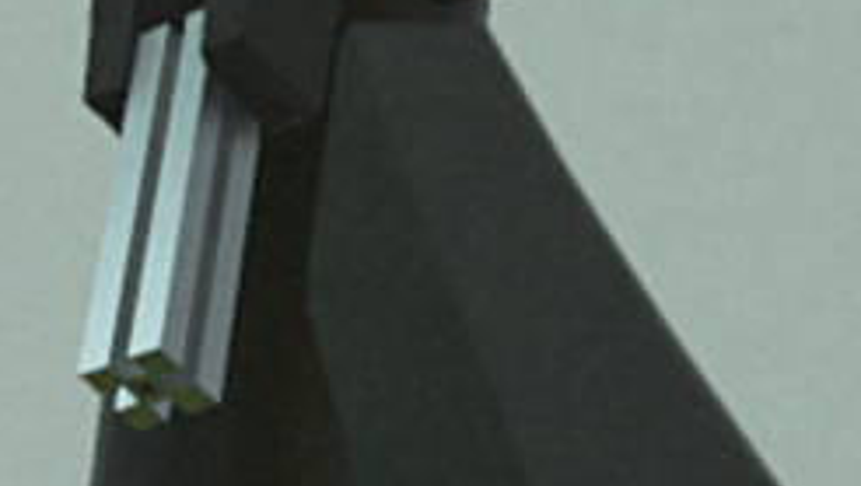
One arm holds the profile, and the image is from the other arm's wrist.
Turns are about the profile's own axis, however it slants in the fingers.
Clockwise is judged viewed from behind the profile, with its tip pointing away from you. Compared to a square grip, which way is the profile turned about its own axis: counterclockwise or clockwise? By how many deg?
0 degrees
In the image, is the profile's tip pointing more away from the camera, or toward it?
toward
